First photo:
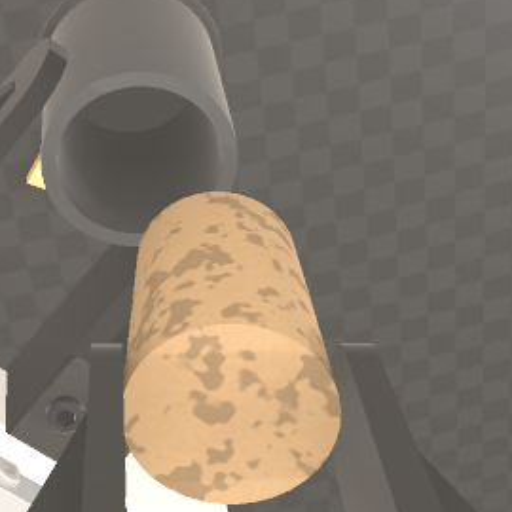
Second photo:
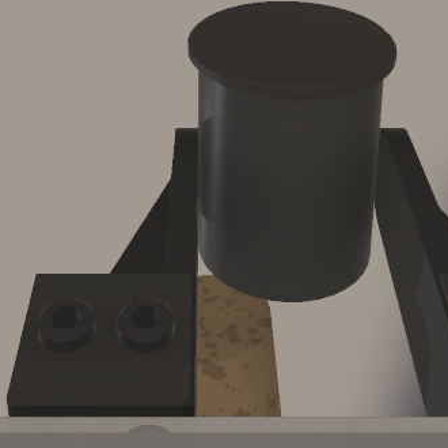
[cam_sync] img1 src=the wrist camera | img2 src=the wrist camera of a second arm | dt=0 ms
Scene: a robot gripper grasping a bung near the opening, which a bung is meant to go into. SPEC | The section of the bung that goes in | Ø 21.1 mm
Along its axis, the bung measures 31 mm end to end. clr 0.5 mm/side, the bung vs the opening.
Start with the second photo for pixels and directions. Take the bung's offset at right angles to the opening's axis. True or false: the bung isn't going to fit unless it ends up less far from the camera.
False
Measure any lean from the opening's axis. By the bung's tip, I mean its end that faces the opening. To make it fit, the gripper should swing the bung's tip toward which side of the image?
Right
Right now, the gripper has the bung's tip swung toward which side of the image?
Left
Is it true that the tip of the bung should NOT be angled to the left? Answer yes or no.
yes
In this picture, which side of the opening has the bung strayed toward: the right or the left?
It has strayed toward the left.
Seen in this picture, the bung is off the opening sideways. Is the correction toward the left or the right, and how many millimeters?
Toward the right, 11.4 mm
